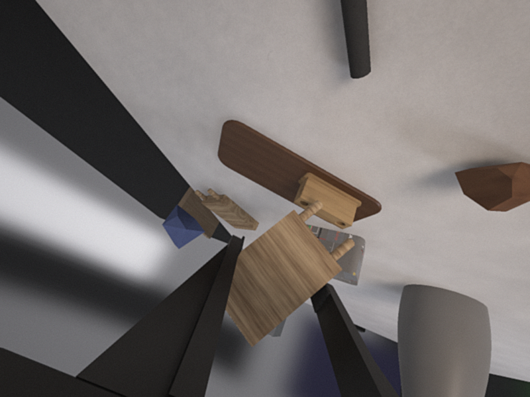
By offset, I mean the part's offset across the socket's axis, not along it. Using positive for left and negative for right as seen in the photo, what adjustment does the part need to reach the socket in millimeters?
+8 mm
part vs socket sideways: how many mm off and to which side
8 mm, right
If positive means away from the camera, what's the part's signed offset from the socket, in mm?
-10 mm
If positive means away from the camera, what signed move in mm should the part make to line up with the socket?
+10 mm
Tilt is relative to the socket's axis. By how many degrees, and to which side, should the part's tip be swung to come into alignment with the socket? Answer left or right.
30.7 degrees, left
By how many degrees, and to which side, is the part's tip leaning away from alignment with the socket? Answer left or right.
30.7 degrees, right
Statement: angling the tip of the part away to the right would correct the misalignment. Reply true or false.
false
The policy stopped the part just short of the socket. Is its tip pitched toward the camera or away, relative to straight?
Its tip is pitched toward the camera.
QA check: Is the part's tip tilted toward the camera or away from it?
The tip is tilted 7.3° toward the camera.
